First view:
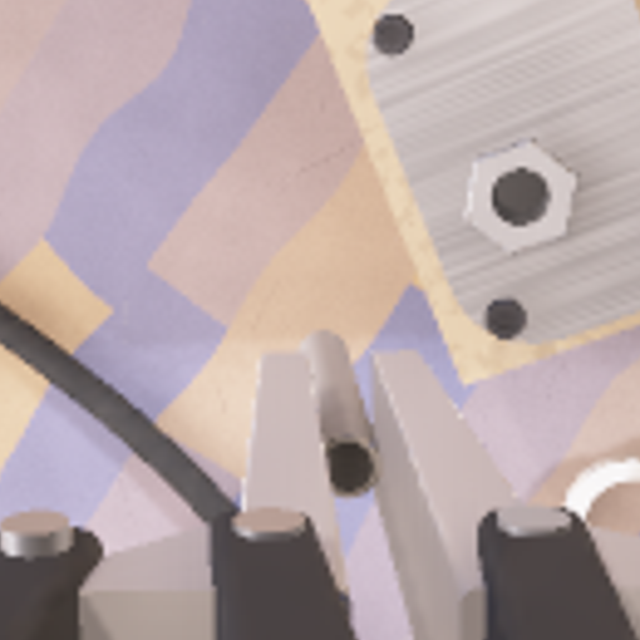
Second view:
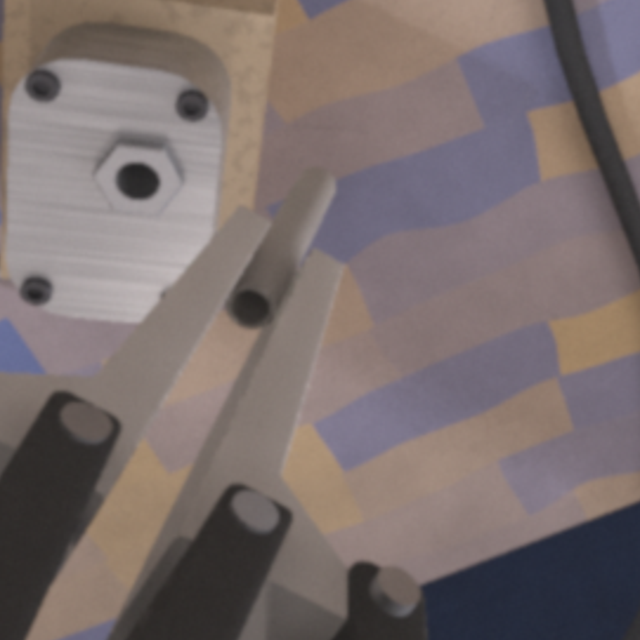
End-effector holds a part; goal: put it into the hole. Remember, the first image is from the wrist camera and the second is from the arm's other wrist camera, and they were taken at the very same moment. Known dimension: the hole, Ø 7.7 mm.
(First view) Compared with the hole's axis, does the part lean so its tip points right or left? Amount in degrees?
left, 11.1 degrees

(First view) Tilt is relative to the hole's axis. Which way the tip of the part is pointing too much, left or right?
It points too much to the left.

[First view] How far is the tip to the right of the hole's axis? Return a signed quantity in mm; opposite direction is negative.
-24

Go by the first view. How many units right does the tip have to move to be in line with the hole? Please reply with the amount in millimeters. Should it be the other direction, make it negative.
24

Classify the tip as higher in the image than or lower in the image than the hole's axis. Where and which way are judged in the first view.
lower
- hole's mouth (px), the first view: (520, 197)
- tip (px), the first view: (322, 355)
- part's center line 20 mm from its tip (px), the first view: (331, 395)
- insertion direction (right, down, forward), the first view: [0.23, -0.18, 0.96]
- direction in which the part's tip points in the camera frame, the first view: [0.03, -0.19, 0.98]
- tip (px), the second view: (316, 185)
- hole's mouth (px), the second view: (137, 181)
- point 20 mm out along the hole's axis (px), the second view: (117, 236)
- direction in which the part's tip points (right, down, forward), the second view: [0.00, -0.34, 0.94]
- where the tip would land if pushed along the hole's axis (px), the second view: (317, 158)
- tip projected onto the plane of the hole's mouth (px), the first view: (334, 337)
